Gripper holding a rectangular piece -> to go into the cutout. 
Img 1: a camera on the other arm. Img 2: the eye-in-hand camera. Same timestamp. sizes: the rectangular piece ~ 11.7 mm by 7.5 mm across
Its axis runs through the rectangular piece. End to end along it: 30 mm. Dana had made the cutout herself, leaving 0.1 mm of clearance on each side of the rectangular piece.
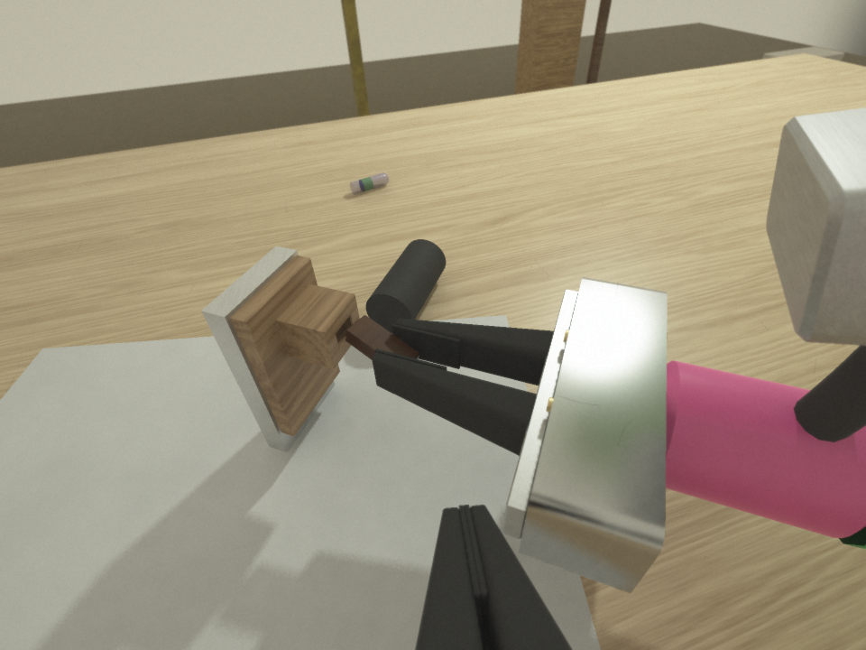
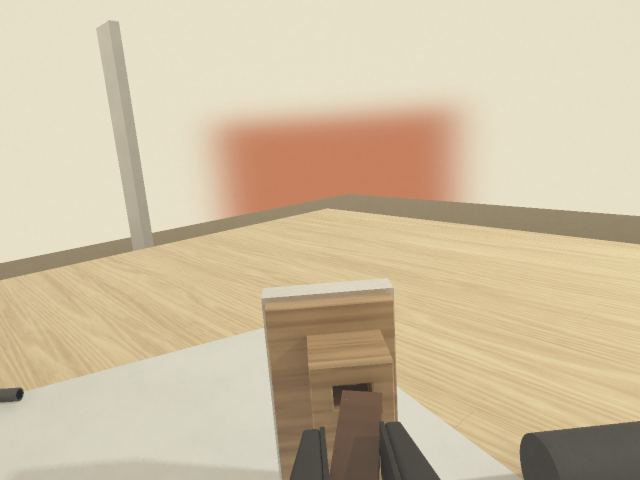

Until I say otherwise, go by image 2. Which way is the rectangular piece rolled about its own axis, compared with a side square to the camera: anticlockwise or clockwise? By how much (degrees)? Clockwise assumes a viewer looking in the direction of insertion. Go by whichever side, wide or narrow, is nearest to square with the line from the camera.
6° anticlockwise

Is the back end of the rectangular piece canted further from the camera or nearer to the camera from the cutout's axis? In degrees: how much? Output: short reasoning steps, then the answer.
Tip at (362, 399)
20 mm back along its center line: (356, 460)
If it were straight, that would be at (373, 443)
The difference has a component of 15.6 px further from the camera
At about 3.37 px/mm, that's 15.6 / 3.37 = 4.6 mm
Its back end leans asin(4.6 / 20) = 13° that way, so its tip points nearer to the camera
=> 13° further

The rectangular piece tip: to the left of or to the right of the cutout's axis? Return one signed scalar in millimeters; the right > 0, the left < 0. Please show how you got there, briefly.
Tip at (362, 399), cutout at (352, 397)
Gap along the axis ≈ 3.4 mm
Pushed straight in, it lands at (361, 392)
Its miss has a component of 9.1 px to the right
Scale that way ≈ 3.3 px/mm
Offset = 9.1 / 3.3 = 2.8 mm
=> 2.8

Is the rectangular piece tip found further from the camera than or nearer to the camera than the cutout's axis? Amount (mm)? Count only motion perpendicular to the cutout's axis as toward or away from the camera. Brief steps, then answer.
Image 2: tip at (362, 399), cutout at (352, 397)
Image 1: tip at (354, 327), cutout at (345, 331)
Let g be the gap along the axis, d the offset away from image 2's camera, and s the offset to the right in image 2
s ≈ 2.8 mm
In image 2 it looks 1.2 mm out along the axis: 0.54 g + 0.84 d - 0.01 s = 1.2
In image 1 it looks 3.4 mm out along the axis: 0.89 g + 0.39 d + 0.25 s = 3.4
Solving: g = 3.3 mm, d = -0.7 mm
=> 0.7 mm nearer

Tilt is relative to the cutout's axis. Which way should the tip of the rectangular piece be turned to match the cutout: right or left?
Left

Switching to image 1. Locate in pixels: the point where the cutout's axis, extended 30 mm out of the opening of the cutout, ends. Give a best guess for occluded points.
(409, 347)

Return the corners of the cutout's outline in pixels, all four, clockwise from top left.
(350, 315), (353, 329), (339, 347), (336, 333)

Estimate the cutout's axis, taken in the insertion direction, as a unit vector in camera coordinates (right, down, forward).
[-0.93, -0.21, 0.29]

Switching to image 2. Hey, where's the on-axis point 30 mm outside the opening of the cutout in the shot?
(367, 466)

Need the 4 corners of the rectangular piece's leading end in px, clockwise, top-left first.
(344, 390), (380, 392), (381, 408), (345, 405)

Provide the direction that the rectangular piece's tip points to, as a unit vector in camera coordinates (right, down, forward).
[0.16, -0.49, 0.85]

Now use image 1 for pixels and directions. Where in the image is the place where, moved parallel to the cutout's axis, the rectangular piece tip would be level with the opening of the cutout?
(347, 325)

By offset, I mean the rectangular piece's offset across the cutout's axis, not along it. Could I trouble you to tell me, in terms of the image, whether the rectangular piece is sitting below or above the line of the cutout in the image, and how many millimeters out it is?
Above, 2.7 mm

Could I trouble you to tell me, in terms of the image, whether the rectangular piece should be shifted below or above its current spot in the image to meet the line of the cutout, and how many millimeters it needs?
Below, 2.7 mm
